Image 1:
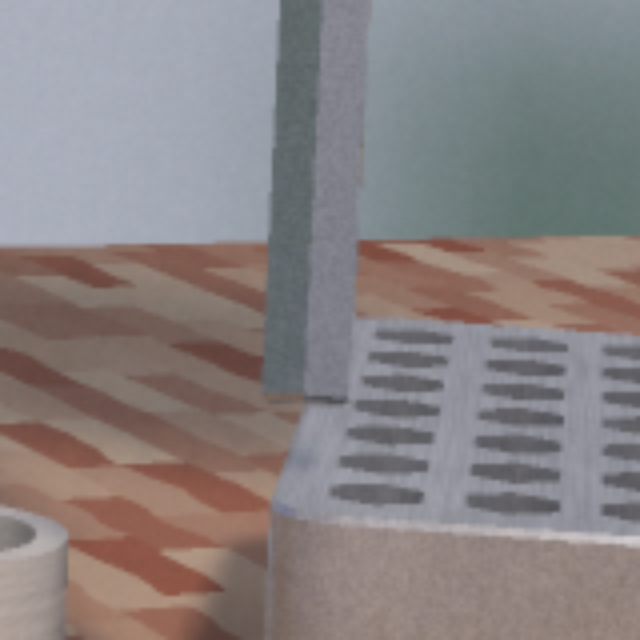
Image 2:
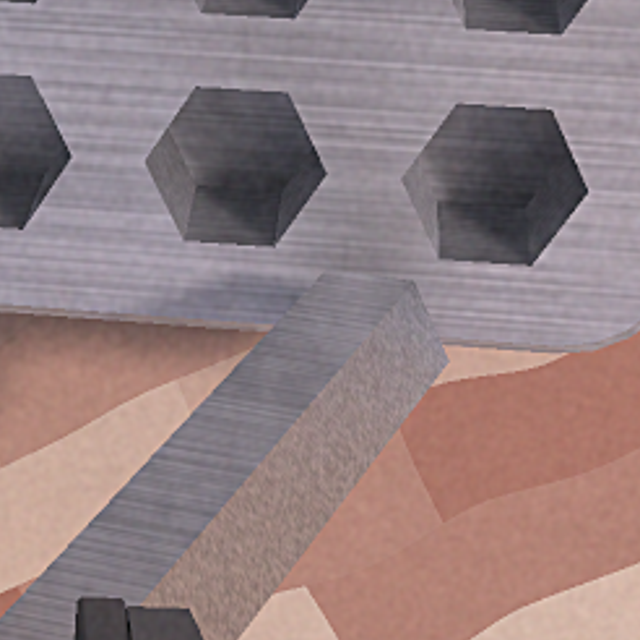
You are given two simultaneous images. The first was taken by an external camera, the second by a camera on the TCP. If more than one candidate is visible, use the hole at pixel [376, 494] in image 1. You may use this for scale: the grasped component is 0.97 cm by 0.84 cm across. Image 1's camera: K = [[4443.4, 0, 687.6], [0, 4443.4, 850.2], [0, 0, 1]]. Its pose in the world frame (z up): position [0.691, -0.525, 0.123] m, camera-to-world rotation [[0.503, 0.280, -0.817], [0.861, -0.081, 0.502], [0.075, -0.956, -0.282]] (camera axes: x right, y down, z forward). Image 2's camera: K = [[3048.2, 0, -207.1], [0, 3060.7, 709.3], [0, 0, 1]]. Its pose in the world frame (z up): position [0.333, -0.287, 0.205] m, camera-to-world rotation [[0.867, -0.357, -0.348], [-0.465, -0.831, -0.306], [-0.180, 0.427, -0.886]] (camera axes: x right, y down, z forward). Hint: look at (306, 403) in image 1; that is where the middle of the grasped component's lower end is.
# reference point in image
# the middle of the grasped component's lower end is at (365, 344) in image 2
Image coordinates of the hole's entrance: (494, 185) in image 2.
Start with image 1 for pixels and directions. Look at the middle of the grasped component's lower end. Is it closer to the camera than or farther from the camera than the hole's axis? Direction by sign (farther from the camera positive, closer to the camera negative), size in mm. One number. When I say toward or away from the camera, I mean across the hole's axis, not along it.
+6.7

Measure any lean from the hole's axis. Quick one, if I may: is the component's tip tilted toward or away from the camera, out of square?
Toward

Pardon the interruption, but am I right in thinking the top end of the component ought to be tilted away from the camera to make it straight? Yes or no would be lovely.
No

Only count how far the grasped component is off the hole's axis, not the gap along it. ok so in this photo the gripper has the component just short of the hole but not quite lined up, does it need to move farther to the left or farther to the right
farther to the right
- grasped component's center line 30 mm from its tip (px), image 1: (320, 92)
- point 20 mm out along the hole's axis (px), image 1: (387, 287)
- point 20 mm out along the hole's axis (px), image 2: (504, 295)
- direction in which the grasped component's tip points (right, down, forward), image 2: [0.42, -0.41, 0.81]
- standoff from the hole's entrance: 7.1 mm
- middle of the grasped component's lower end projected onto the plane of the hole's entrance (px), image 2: (367, 304)
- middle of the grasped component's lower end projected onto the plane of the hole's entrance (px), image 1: (302, 475)

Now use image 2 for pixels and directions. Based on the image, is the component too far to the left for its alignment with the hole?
Yes
